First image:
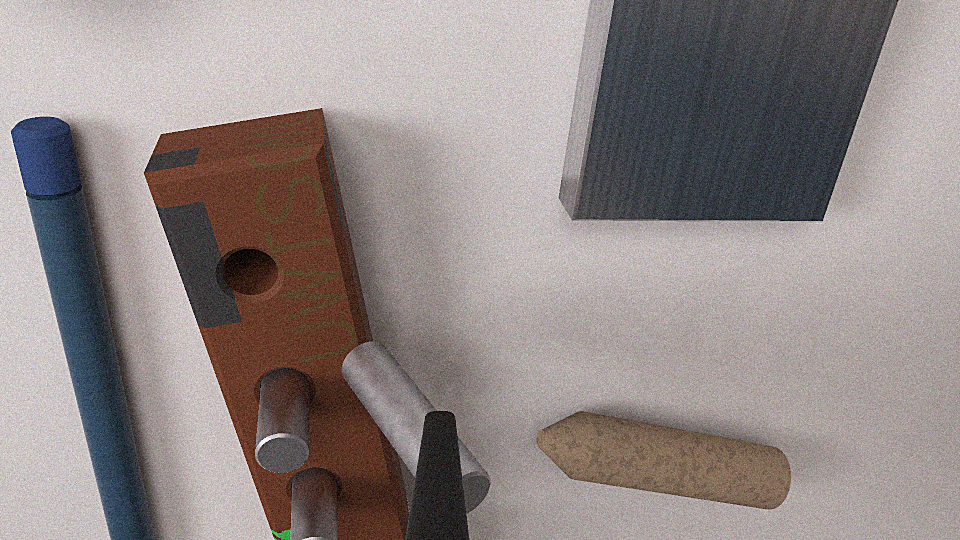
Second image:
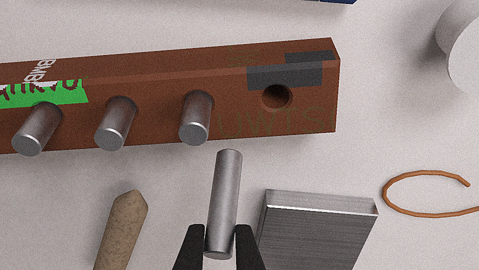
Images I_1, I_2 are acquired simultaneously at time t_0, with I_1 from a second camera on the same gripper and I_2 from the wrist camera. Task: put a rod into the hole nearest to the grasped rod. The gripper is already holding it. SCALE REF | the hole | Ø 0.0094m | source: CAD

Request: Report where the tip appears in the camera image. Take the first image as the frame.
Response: (363, 361)

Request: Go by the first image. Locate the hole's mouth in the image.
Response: (250, 275)

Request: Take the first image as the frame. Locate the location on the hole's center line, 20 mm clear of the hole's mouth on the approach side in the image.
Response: (241, 342)

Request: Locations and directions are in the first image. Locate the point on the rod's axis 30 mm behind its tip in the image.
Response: (450, 475)

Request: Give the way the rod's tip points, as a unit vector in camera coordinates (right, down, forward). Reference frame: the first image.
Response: [-0.54, -0.50, 0.68]

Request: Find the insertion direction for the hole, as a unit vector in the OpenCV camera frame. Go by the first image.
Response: [-0.17, -0.50, 0.85]

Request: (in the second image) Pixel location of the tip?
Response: (229, 154)

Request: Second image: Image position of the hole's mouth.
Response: (275, 98)

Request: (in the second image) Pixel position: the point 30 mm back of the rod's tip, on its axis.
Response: (219, 240)

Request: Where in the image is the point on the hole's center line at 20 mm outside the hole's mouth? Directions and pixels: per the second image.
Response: (280, 134)

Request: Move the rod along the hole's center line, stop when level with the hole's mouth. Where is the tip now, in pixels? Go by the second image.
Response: (230, 140)

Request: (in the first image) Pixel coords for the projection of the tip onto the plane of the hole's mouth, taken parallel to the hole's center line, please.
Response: (361, 335)

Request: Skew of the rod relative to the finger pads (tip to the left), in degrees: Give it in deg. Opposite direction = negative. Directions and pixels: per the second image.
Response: -6.2

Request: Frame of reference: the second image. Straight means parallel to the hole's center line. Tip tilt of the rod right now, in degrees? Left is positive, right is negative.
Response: -6.6°

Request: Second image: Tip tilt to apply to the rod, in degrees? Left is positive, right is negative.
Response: +6.6°

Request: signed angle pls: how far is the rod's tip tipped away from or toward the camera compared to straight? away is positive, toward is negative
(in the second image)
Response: -22.3°

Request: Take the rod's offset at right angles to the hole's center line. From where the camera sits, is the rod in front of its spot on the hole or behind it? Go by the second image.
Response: behind

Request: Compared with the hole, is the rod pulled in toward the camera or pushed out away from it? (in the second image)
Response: Pushed out

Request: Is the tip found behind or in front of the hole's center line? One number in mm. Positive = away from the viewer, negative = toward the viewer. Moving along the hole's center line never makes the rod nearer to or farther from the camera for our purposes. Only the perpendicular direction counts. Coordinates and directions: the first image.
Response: +13
